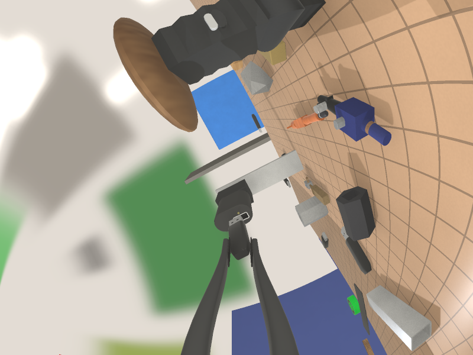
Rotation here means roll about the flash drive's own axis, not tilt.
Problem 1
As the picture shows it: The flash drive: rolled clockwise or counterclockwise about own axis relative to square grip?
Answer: Counterclockwise

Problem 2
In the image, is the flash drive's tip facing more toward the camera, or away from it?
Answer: Away

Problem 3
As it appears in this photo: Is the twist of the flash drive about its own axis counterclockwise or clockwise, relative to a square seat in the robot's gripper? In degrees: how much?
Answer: 30° counterclockwise
